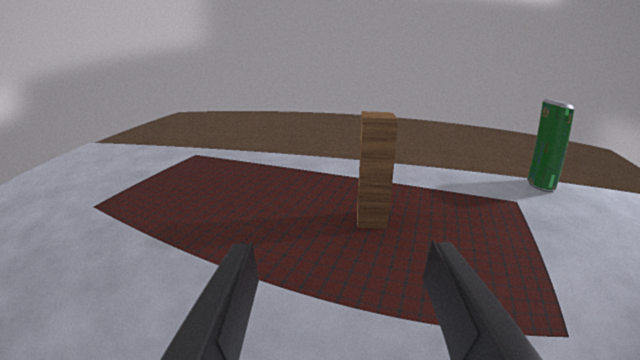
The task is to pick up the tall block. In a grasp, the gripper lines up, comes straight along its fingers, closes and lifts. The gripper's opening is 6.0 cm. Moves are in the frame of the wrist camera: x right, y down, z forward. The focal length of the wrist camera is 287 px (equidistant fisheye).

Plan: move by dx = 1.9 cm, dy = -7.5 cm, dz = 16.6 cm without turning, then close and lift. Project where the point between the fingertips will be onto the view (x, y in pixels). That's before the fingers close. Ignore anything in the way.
(348, 129)

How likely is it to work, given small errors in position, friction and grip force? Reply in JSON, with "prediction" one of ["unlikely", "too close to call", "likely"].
{"prediction": "unlikely"}
